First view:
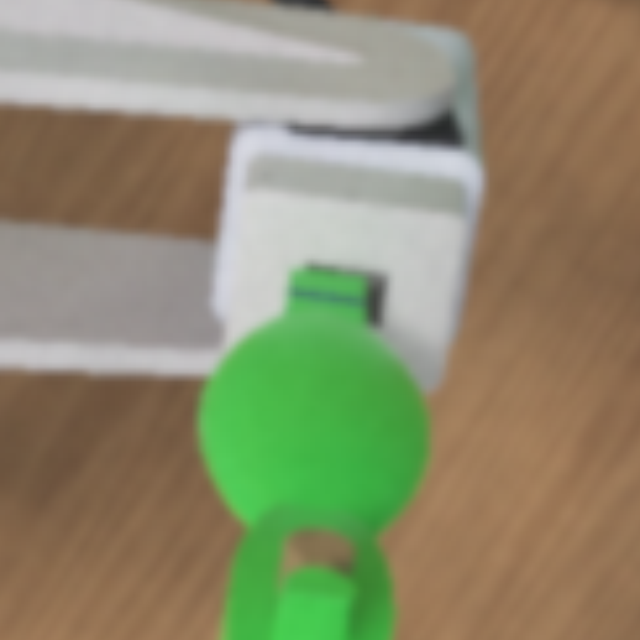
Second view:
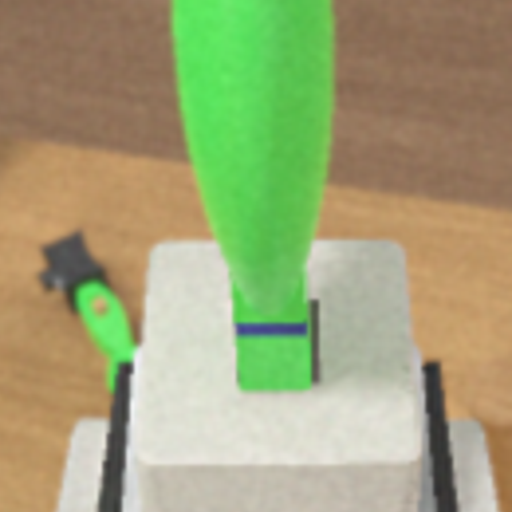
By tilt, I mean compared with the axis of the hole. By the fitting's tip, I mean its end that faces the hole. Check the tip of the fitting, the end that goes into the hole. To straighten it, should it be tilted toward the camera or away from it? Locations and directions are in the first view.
Toward the camera
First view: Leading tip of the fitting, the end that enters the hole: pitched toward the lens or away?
Away
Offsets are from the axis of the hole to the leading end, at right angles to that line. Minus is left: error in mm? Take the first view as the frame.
-1.6 mm
